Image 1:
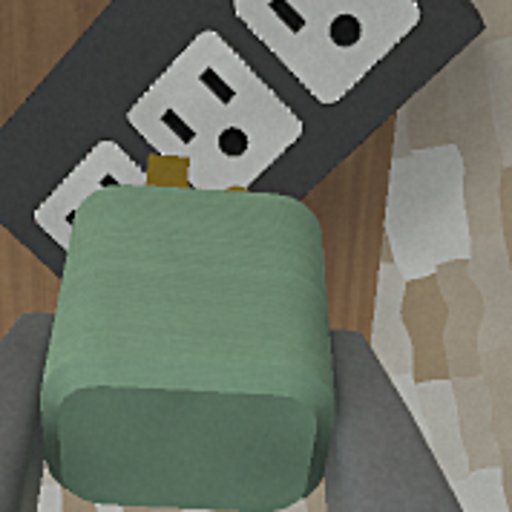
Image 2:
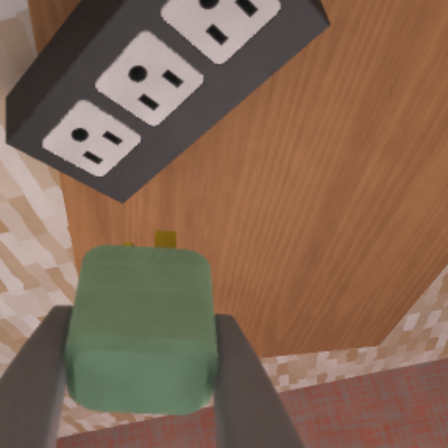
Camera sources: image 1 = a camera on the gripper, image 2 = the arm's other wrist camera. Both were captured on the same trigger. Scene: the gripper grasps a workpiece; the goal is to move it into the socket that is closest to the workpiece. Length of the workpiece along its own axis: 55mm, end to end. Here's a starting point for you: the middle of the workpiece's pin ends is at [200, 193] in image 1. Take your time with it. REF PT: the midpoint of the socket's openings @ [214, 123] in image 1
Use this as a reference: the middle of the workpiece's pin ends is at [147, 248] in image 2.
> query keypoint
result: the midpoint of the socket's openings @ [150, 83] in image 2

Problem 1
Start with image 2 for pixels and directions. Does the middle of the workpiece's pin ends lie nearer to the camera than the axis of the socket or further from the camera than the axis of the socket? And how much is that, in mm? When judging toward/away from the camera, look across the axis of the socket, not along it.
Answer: further, 4.0 mm
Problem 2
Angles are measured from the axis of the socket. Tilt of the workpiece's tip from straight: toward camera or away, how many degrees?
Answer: Away, 19°
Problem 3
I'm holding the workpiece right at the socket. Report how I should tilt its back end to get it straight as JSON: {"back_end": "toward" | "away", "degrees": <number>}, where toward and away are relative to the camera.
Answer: {"back_end": "away", "degrees": 19}
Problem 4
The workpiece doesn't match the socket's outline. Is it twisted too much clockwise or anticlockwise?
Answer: anticlockwise
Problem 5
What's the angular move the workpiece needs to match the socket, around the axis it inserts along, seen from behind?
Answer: 39 degrees clockwise
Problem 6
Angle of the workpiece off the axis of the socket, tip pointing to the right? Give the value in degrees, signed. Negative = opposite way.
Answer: 6
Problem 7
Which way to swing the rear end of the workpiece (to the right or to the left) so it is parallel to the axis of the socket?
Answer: right
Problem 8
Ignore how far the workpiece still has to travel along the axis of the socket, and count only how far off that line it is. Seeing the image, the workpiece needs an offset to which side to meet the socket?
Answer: The right
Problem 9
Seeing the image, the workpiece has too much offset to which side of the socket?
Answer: The left
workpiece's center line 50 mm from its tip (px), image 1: [188, 421]
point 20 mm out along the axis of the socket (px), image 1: [198, 145]
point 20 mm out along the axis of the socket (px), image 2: [157, 122]
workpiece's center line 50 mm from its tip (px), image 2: [141, 368]
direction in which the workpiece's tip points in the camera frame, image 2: [0.00, -0.71, 0.71]
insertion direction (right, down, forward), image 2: [-0.13, -0.88, 0.45]
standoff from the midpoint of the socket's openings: 68.3 mm
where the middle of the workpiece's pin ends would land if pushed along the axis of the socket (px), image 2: [126, 96]
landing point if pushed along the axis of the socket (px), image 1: [254, 102]
